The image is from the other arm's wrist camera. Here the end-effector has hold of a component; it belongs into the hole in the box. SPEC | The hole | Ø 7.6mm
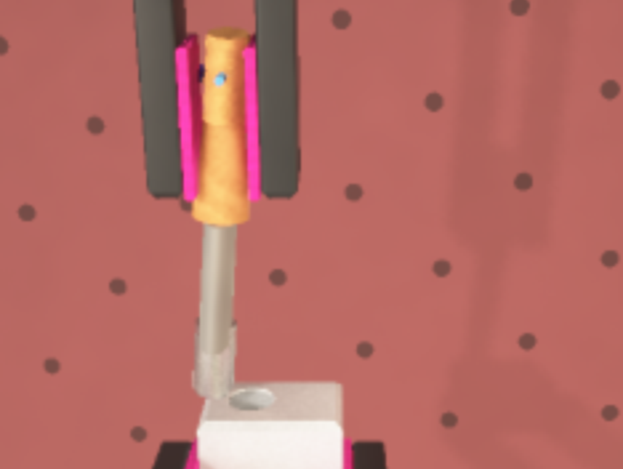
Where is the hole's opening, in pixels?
(251, 399)

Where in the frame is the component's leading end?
(213, 390)

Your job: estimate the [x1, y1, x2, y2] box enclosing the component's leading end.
[196, 383, 230, 399]

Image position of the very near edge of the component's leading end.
(213, 399)

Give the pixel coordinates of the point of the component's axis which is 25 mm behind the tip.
(219, 249)

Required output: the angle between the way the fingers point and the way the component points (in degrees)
5

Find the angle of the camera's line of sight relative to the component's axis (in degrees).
62

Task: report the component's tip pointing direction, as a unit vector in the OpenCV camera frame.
[-0.08, 0.93, 0.35]

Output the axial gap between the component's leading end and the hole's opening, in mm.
4

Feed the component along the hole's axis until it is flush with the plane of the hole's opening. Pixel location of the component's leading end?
(214, 409)

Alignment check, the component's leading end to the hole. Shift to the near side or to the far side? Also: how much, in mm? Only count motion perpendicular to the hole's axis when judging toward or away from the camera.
3 mm to the far side

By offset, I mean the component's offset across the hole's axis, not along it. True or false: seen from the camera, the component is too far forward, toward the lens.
True

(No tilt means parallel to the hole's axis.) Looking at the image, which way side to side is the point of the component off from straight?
Left

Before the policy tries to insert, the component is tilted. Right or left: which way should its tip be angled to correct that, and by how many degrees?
Right, 5 degrees
